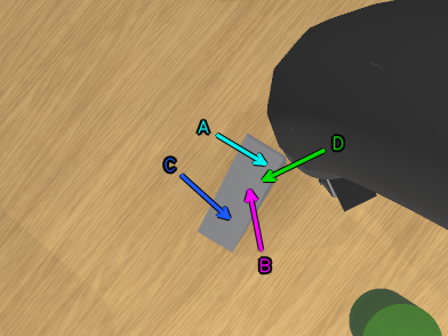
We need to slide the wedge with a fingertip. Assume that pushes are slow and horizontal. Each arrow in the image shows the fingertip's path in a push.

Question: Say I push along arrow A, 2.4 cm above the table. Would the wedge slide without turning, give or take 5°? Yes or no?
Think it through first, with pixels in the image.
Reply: The push goes from [217, 135] to [264, 163].
In the image, it goes mostly right.
The center of mass is at [248, 182].
The push's line passes above the center of mass.
Pushing right, above the center of mass, turns it clockwise.
Answer: No
